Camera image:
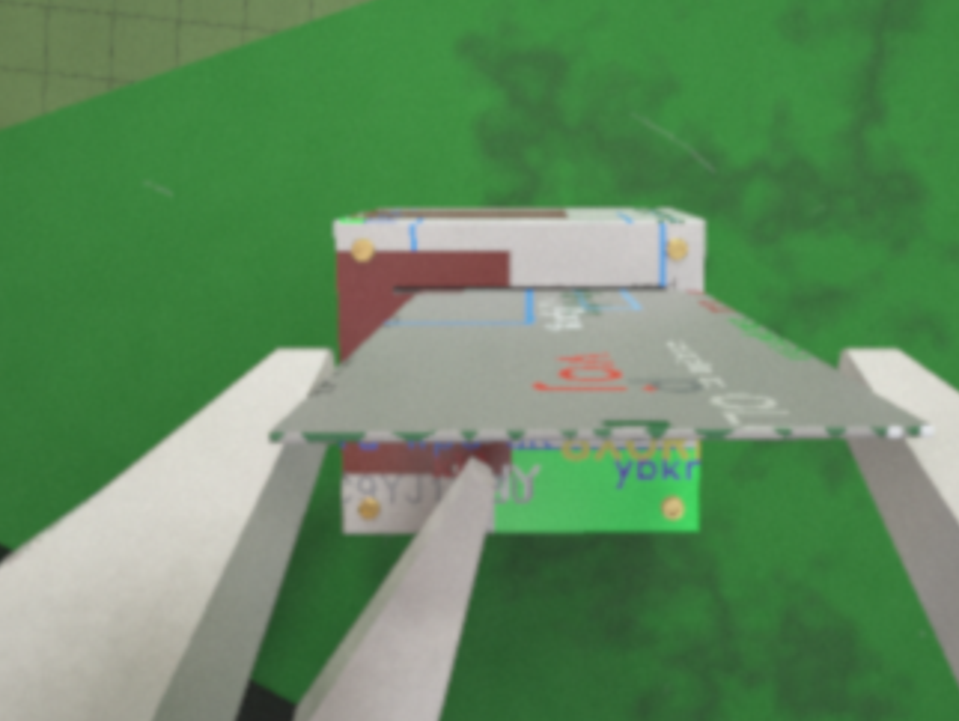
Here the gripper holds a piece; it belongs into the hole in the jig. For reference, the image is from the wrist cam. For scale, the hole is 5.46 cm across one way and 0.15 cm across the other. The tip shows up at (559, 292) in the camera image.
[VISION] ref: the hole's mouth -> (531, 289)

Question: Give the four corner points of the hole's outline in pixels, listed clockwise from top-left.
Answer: (396, 285), (665, 285), (664, 292), (396, 293)

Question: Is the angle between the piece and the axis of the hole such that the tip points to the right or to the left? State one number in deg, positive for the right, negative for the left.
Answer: -1

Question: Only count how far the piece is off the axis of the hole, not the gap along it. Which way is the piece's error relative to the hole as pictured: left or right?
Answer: Right

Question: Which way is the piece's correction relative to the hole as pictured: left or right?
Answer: Left

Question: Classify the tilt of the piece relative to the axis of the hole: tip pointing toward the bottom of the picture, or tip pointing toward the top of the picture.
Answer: down

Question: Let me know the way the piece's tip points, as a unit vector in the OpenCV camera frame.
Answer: [-0.03, -0.06, 1.00]

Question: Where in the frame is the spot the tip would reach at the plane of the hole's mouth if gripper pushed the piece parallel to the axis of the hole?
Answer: (559, 290)

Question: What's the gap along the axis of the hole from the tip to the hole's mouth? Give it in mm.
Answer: Hard to tell from nearly end-on: probably 0 to 5 mm. A look from the side would settle it.

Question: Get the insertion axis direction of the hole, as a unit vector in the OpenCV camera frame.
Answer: [-0.01, -0.10, 1.00]

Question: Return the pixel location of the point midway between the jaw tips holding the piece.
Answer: (586, 375)

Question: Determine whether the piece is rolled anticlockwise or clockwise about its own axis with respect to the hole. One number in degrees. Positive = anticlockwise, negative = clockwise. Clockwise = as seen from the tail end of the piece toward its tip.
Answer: 0

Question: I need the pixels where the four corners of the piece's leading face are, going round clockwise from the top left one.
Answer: (427, 290), (690, 289), (690, 294), (427, 295)

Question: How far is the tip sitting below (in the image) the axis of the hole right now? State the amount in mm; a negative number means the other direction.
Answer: 0

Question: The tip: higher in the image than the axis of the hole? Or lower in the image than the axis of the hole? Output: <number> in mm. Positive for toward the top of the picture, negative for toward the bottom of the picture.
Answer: 0

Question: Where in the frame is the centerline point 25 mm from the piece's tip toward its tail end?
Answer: (566, 313)
